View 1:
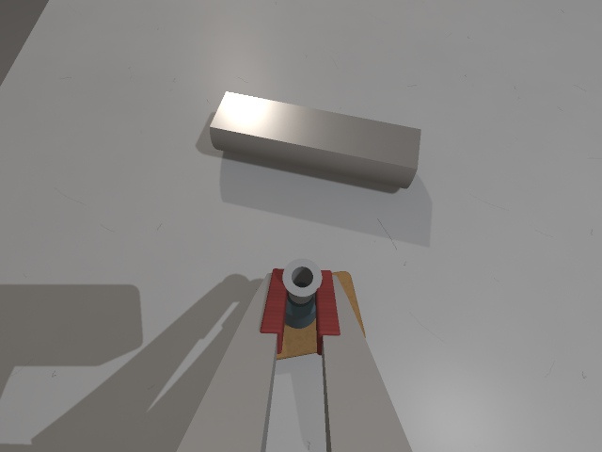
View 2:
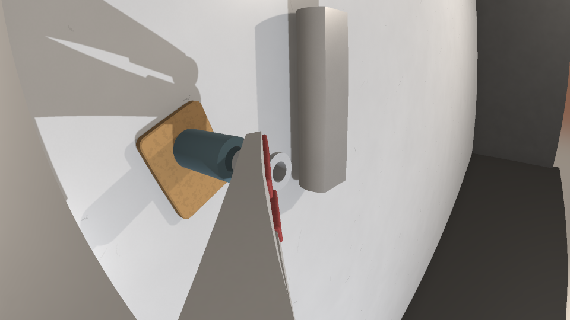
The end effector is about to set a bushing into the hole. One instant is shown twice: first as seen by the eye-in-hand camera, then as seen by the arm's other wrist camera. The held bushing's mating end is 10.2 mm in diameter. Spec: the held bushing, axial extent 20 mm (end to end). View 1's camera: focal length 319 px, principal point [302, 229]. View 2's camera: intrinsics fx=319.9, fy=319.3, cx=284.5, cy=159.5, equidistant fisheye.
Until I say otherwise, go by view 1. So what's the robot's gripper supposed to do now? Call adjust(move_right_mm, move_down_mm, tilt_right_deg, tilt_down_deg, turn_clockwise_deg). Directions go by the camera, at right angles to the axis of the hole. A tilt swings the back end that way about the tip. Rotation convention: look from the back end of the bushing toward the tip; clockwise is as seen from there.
adjust(-0.4, 0.1, 0, 0, 0)
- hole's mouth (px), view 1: [299, 293]
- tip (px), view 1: [301, 291]
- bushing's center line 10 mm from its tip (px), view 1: [301, 284]
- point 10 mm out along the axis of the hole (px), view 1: [300, 287]
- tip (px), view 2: [241, 162]
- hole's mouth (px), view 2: [235, 160]
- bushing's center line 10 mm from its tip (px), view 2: [259, 166]
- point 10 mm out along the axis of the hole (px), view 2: [253, 164]
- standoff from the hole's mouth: 3.1 mm
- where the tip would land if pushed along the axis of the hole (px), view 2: [236, 160]
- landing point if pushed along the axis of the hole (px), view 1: [300, 293]
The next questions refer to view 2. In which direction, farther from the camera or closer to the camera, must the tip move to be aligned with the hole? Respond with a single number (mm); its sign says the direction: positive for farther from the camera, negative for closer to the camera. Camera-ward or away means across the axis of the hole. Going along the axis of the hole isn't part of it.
-0.4
